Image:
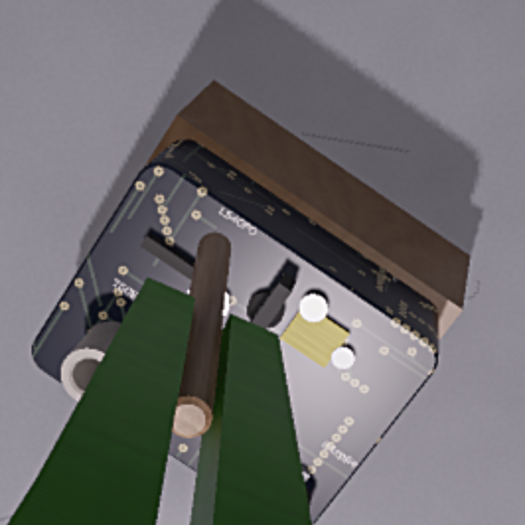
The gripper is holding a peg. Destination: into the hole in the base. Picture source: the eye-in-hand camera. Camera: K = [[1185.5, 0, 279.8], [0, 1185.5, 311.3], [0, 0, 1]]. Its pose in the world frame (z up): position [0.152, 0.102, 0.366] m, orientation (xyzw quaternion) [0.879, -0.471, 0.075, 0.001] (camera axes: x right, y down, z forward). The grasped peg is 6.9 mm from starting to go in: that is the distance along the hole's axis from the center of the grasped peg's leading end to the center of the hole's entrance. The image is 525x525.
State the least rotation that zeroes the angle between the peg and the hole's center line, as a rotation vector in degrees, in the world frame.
[-7, -1, -4]
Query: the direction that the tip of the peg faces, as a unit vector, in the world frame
[0.44, 0.15, -0.89]
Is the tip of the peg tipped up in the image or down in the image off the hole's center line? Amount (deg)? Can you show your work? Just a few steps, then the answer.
Tip at (214, 246)
50 mm back along its center line: (190, 406)
If it were straight, that would be at (124, 377)
The difference has a component of 28.0 px down in the image
At about 9.0 px/mm, that's 28.0 / 9.0 = 3.1 mm
Its tail end leans asin(3.1 / 50) = 4° that way, so its tip points up in the image
So: up, 4°
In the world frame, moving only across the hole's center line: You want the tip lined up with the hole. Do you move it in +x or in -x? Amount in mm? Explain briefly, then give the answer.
Move right ≈ -21.6 mm, along [0.49, -0.83, 0.25]
Move down in the image ≈ 23.9 mm, along [-0.74, -0.55, -0.38]
x: -21.6 × 0.49 + 23.9 × -0.74 = -28.3 mm
So: -x, 28.3 mm
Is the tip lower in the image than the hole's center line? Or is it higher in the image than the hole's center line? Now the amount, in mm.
higher, 23.9 mm
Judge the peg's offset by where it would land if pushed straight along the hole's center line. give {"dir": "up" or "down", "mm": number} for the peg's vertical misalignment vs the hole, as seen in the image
{"dir": "up", "mm": 23.9}
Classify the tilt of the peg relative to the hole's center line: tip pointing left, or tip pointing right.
left
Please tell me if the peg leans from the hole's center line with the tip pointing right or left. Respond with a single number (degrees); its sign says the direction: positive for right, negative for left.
-8
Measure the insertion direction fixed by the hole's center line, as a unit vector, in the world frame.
[0.46, 0.00, -0.89]
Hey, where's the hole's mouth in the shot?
(90, 377)
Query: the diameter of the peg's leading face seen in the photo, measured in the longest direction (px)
25 px
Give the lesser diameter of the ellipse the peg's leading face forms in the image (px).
23 px
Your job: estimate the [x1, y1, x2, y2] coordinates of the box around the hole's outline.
[71, 359, 108, 394]
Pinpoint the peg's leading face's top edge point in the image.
(214, 234)
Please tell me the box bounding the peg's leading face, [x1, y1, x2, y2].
[202, 234, 227, 258]
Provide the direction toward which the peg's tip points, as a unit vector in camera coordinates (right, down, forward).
[0.00, -0.38, 0.92]
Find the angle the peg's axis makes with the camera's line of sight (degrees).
19°
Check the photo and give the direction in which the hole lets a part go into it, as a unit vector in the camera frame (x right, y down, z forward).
[0.13, -0.32, 0.94]
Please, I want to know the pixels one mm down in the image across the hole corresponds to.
5.9
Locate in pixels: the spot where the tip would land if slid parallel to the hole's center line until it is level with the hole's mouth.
(223, 234)
